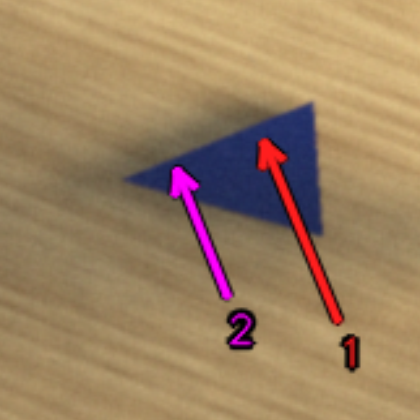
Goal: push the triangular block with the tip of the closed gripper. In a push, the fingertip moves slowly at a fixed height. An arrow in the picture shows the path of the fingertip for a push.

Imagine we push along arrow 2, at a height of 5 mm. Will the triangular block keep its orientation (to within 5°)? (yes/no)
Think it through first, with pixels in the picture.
The push goes from [227, 295] to [177, 170].
In the picture, it goes mostly up.
The center of mass is at [252, 173].
The push's line passes left of the center of mass.
Pushing up, left of the center of mass, turns it clockwise.
Answer: no
